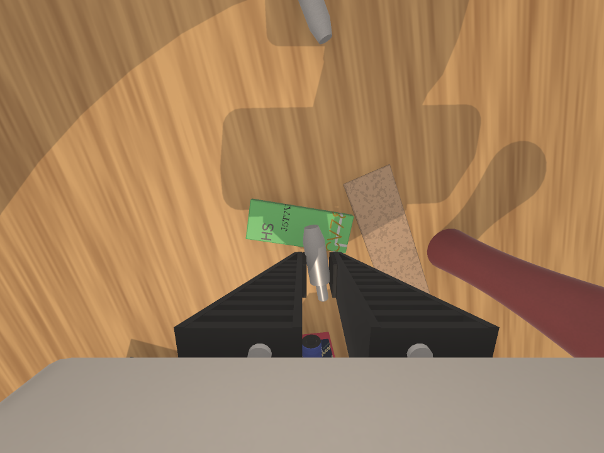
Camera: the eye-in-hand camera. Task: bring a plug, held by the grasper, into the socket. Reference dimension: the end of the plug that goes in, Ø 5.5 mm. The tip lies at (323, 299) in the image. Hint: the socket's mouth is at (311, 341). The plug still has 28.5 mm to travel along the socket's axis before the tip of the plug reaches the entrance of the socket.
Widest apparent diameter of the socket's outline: 11 px
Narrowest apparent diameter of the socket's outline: 8 px
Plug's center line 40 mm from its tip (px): (311, 227)
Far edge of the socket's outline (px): (311, 337)
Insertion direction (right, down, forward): [0.06, 0.97, 0.25]
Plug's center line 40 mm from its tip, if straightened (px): (320, 225)
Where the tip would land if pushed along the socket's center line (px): (325, 345)
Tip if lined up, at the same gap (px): (308, 296)
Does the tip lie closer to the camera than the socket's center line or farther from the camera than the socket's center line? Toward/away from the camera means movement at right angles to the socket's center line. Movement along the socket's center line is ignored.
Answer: Closer
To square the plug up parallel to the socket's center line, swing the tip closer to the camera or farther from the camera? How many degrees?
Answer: Closer, 1°
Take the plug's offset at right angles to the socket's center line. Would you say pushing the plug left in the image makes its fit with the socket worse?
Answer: No
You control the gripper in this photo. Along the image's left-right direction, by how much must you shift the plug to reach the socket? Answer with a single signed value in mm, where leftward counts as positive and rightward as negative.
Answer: +8 mm
